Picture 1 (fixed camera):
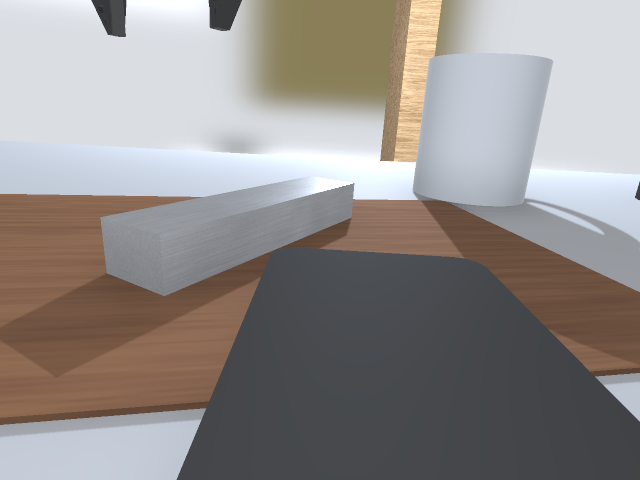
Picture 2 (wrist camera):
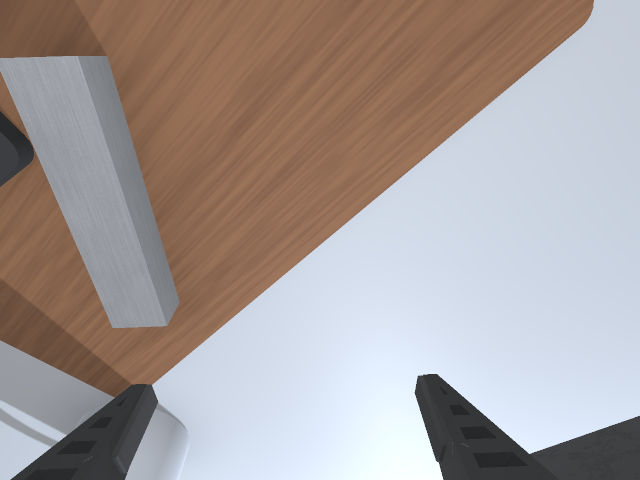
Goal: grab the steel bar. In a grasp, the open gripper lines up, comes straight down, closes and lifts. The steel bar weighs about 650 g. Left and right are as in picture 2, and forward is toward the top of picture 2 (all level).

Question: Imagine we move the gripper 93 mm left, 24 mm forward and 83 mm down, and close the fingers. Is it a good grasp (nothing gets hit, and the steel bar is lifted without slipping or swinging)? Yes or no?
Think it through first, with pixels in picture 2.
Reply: Open fingertips: (20, 213) and (186, 209)
Their height above the table: 13 mm
Way in: clear.
The fingers overlap it by 8 mm from their tips.
Width at the pads: 30 mm
Once gripped, the pads press on it head-on.
Weight: about 650 g
Center of mass: (110, 211), 1 mm horizontally from the middle of where it's gripped
The pads can hold that.
Answer: Yes
